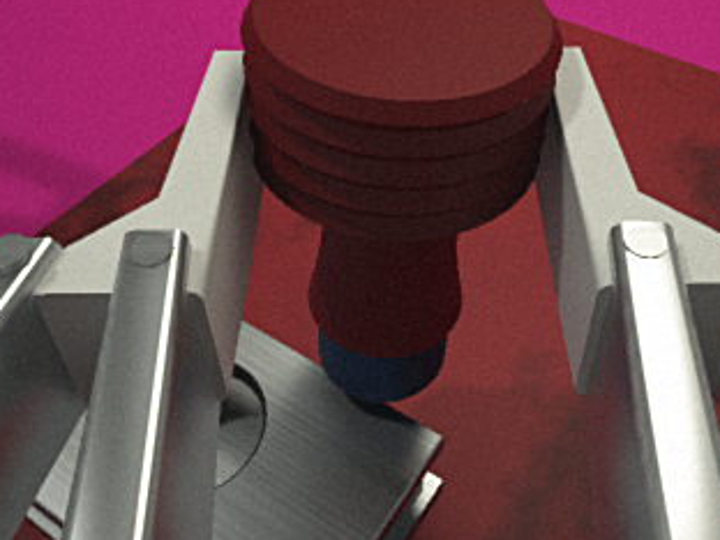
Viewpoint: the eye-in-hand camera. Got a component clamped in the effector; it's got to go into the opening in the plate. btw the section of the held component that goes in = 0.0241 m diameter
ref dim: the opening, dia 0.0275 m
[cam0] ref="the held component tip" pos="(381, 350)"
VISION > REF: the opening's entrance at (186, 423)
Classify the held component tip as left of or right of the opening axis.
Right

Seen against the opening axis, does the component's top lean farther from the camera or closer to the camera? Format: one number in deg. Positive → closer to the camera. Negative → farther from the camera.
-1

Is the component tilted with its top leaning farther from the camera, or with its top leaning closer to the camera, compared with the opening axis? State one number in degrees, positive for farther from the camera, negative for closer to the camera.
1

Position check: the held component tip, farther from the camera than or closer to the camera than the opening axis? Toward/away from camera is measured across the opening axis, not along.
Farther

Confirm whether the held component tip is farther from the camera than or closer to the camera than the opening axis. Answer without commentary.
Farther

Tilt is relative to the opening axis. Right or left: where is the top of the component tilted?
right

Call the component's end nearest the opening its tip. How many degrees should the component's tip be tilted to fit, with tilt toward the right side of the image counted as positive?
4°

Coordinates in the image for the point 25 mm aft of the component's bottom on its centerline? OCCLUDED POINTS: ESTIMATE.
(387, 262)

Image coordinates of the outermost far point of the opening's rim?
(182, 360)

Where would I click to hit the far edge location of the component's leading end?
(368, 304)

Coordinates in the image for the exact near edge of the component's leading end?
(396, 401)

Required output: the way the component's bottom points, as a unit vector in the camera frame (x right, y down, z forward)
[-0.07, 0.76, 0.64]

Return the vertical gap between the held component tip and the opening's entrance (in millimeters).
3

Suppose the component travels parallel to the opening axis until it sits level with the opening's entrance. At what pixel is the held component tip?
(382, 360)

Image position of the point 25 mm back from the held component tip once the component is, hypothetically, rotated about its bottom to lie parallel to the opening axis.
(378, 265)

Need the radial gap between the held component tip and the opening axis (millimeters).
38

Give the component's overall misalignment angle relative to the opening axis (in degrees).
4
